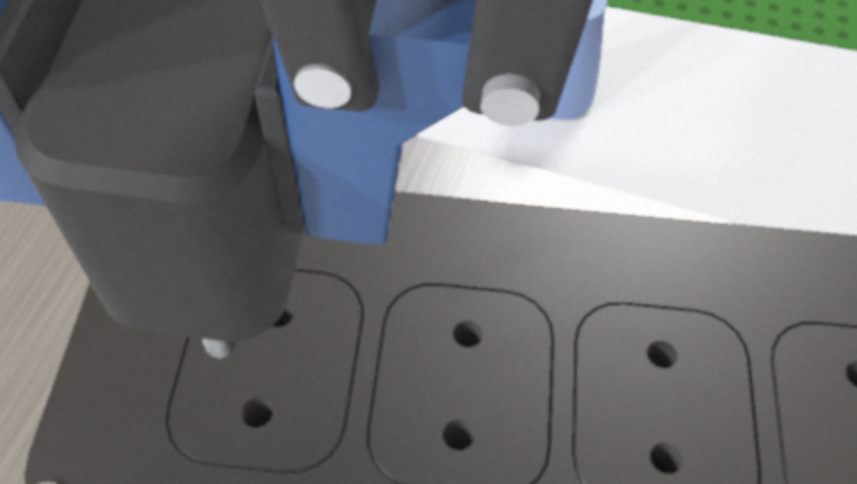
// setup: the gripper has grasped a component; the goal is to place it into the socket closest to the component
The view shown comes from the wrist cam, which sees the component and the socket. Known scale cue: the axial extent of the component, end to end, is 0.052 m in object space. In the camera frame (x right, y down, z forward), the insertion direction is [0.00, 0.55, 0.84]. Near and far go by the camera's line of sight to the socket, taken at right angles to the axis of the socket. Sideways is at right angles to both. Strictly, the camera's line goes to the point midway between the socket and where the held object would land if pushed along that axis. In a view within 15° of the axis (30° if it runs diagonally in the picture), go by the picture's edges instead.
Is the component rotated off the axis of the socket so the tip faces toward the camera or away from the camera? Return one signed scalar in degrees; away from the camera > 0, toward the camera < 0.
+2

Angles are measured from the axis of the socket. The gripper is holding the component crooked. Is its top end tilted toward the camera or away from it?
toward

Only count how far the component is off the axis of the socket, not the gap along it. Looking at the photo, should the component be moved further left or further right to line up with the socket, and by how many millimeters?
Further right, 1.0 mm

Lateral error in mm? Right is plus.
-1.0 mm

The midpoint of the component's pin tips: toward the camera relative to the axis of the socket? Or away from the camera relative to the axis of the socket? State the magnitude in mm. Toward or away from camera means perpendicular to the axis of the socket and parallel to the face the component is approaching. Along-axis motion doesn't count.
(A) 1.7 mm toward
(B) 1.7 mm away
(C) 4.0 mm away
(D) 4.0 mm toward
A

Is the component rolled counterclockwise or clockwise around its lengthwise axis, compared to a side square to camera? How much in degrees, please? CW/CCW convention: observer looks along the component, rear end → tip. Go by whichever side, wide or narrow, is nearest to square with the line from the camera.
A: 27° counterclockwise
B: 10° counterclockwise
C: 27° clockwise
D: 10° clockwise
C

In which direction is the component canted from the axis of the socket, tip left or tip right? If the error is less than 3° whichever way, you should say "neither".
neither

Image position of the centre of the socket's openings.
(268, 361)

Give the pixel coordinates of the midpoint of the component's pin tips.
(237, 286)

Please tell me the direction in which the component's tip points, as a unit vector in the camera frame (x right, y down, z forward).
[-0.03, 0.53, 0.85]

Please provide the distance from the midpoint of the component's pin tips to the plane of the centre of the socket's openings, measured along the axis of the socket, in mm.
30.8 mm

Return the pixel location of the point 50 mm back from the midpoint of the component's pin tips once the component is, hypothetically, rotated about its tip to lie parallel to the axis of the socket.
(157, 44)

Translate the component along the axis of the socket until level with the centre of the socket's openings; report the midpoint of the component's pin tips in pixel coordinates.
(265, 371)
